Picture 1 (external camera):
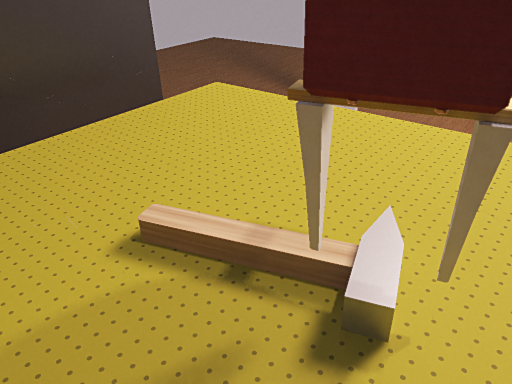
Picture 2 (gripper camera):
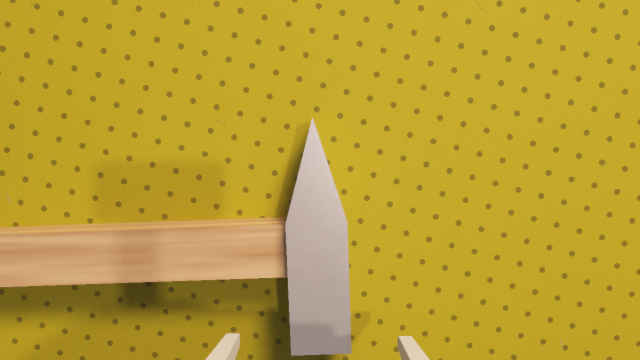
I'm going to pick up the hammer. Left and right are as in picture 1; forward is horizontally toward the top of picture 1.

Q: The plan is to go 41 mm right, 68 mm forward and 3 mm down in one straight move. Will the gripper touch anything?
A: No.
